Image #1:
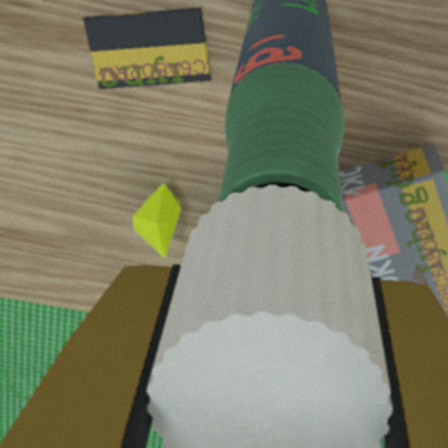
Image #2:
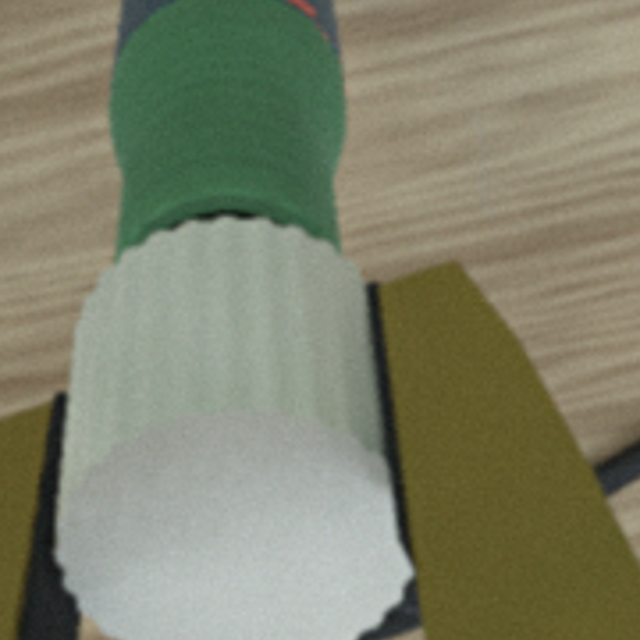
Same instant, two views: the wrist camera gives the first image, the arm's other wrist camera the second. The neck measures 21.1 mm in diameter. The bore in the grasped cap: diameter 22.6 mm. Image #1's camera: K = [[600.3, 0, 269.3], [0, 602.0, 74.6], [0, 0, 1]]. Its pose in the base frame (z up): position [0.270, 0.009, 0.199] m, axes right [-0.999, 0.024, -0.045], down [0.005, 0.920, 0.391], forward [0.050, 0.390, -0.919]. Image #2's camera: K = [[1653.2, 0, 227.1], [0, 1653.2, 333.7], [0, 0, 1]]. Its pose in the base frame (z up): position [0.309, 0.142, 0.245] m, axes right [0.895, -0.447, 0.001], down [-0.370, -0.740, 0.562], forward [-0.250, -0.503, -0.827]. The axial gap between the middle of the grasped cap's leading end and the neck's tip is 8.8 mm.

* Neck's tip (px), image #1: (279, 227)
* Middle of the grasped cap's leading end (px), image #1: (276, 264)
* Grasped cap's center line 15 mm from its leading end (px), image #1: (272, 342)
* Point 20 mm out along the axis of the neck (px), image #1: (274, 323)
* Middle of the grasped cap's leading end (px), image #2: (231, 349)
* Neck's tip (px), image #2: (228, 293)
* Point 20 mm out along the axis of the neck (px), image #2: (229, 428)
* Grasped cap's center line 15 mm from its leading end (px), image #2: (235, 464)
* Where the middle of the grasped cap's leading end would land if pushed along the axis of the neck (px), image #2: (231, 293)
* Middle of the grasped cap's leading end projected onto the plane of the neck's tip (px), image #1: (277, 227)
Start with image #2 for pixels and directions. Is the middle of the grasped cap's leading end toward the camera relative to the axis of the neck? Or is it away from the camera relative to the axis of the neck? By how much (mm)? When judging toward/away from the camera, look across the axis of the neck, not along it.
0.0 mm
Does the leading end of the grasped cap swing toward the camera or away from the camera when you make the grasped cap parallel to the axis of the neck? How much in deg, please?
2 degrees away
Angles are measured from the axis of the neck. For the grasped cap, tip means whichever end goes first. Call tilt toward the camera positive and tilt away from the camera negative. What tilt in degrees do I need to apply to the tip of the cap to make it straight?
-2°
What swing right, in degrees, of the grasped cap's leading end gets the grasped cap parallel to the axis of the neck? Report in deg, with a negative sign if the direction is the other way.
1
